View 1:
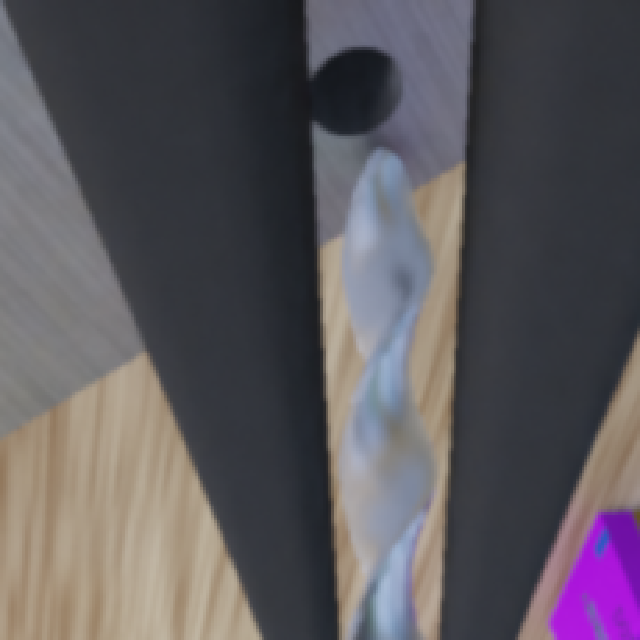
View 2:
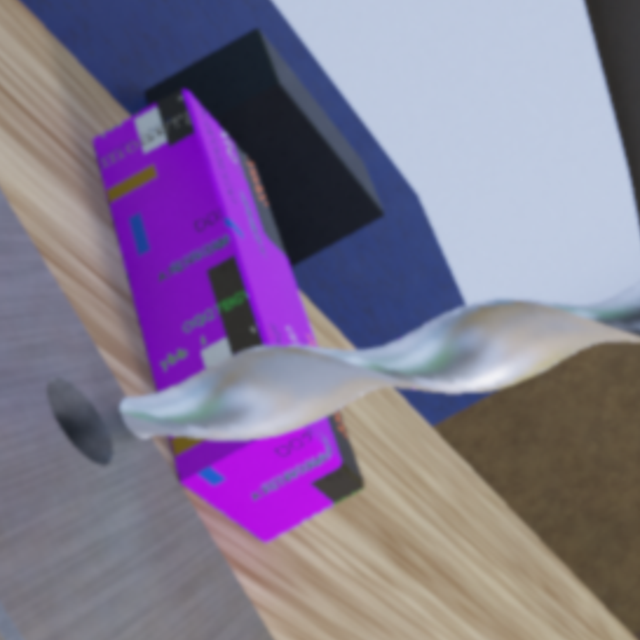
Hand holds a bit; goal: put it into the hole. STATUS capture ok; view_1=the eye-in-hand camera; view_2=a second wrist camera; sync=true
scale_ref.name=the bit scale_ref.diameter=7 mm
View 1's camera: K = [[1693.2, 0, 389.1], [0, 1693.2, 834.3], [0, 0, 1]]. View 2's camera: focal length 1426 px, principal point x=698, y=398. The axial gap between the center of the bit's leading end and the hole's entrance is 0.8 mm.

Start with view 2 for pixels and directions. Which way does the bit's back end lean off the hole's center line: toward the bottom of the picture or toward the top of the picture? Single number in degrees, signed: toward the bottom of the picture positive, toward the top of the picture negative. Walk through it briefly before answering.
Leading end at x=137, y=418
30 mm back along its center line: x=523, y=338
If it were straight, that would be at x=479, y=227
The difference has a component of 118.4 px toward the bottom of the picture
At about 13.07 px/mm, that's 118.4 / 13.07 = 9.1 mm
Its back end leans asin(9.1 / 30) = 18° that way, so its leading end points toward the top of the picture
Final answer: 18

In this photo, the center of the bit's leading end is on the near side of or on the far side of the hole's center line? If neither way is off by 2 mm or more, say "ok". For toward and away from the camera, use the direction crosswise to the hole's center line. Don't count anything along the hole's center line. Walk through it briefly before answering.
View 2: leading end at x=137, y=418, hole at x=80, y=421
View 1: leading end at x=389, y=181, hole at x=355, y=92
Let g be the gap along the axis, d the offset away from view 2's camera, and s the offset downward in view 2
s ≈ 1.8 mm
In view 2 it looks 3.5 mm out along the axis: 0.93 g + 0.37 d = 3.5
In view 1 it looks 6.6 mm out along the axis: 0.61 g + 0.77 d + 0.19 s = 6.6
Solving: g = 0.8 mm, d = 7.5 mm
Final answer: far side

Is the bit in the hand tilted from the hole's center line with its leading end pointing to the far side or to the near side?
near side
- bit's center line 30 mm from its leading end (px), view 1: x=389, y=532
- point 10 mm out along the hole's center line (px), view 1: x=389, y=183
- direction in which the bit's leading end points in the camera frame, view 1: [0.00, -0.94, 0.34]
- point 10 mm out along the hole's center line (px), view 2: x=202, y=352
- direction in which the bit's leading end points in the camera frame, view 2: [-0.98, 0.21, -0.07]
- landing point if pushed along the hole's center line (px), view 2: x=128, y=422
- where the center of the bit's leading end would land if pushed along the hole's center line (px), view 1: x=386, y=174

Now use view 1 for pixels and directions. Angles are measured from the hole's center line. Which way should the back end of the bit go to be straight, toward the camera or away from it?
Toward the camera, by 6°.

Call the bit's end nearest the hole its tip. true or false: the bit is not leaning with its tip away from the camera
true

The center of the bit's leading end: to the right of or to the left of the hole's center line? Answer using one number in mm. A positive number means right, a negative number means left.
0.0
